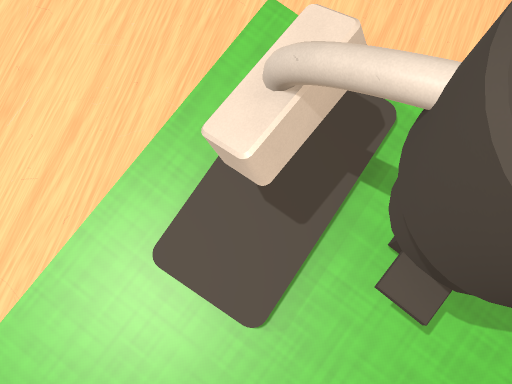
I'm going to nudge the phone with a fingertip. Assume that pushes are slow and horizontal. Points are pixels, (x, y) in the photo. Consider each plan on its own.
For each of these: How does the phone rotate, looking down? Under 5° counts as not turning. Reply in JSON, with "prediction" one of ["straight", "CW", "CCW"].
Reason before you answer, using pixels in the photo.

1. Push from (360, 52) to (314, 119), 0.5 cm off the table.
Center of mass: (277, 184)
Looking along the push, its line passes 0.3 cm right of the center of mass.
That leaves almost no lever to turn it.
Answer: {"prediction": "straight"}

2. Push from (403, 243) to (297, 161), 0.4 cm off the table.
Center of mass: (277, 184)
Looking along the push, its line passes 1.7 cm right of the center of mass.
Pushing on the right turns it counterclockwise.
Answer: {"prediction": "CCW"}
